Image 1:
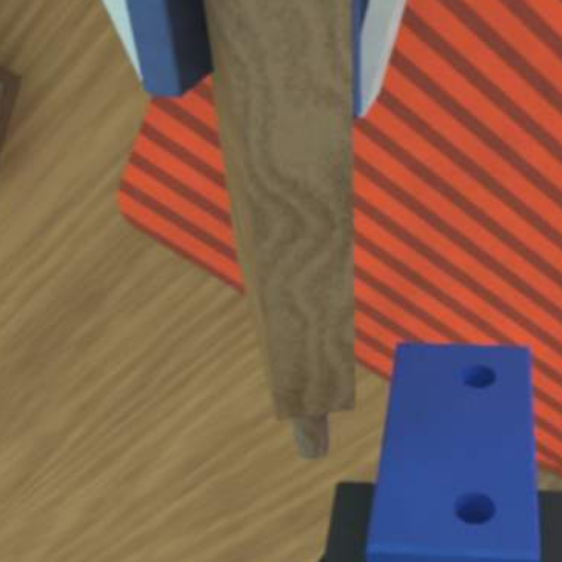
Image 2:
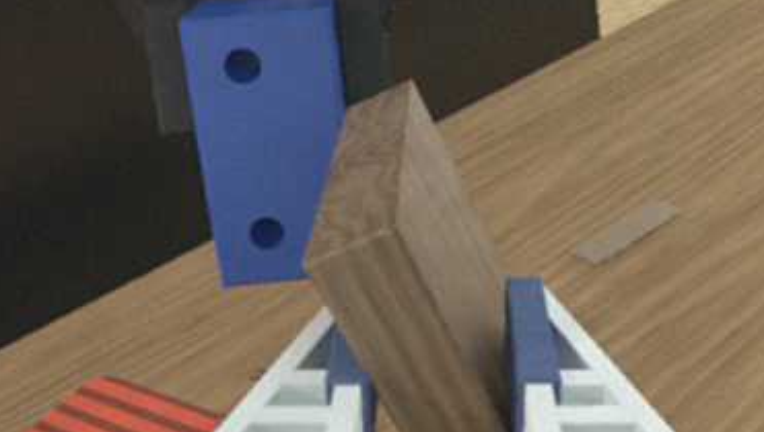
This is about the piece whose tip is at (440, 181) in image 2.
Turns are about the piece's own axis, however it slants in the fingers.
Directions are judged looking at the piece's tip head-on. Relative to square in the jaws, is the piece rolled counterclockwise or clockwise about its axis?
clockwise
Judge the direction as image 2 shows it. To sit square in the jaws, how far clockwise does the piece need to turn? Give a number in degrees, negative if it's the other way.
+25
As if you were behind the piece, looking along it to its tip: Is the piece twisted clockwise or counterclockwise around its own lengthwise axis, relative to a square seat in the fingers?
counterclockwise
